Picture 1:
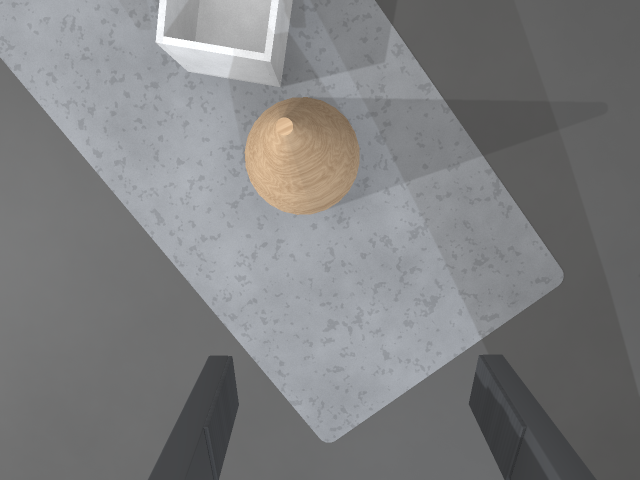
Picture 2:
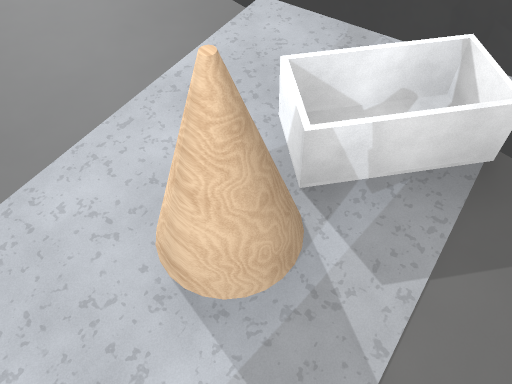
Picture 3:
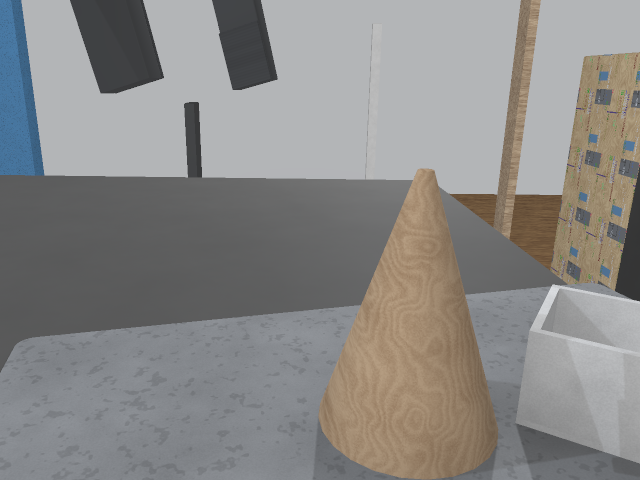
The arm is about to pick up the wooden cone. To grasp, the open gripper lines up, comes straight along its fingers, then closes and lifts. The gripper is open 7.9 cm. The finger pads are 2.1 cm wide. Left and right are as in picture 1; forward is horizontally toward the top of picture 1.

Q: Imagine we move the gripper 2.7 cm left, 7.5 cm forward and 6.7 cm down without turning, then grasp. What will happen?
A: It's held firmly, and lifts cleanly.

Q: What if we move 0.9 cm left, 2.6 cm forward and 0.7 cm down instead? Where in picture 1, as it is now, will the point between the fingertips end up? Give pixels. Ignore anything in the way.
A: [328, 299]

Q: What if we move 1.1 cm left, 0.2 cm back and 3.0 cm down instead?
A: [321, 347]

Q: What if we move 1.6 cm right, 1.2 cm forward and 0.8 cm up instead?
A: [409, 358]

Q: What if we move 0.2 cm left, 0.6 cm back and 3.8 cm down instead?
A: [342, 348]
